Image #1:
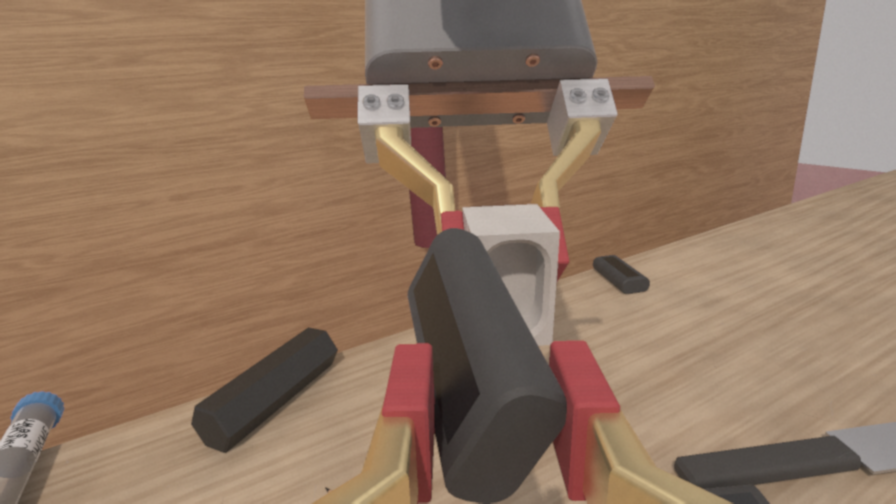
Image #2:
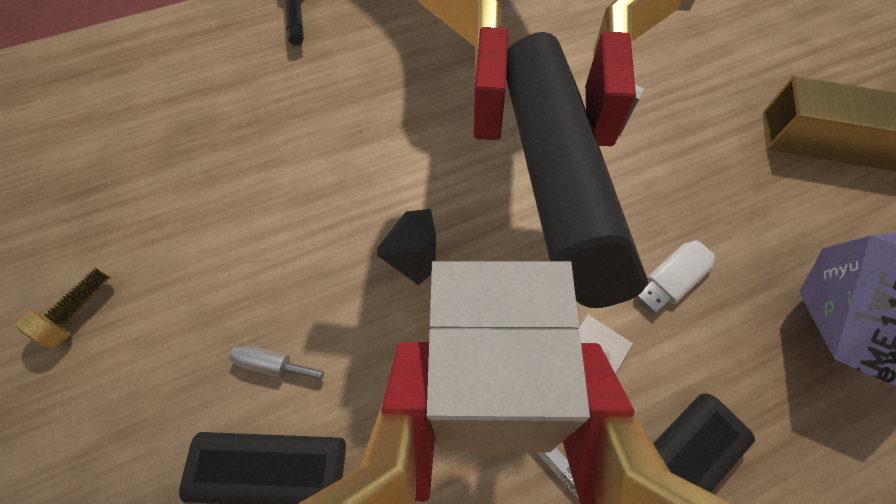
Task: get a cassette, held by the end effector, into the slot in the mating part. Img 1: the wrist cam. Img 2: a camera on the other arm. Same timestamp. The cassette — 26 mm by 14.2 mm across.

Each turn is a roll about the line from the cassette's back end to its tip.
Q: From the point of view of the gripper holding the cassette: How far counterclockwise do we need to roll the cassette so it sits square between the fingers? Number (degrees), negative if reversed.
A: 28
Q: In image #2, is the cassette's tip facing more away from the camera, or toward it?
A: Toward
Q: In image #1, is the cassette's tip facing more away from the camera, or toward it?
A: Away
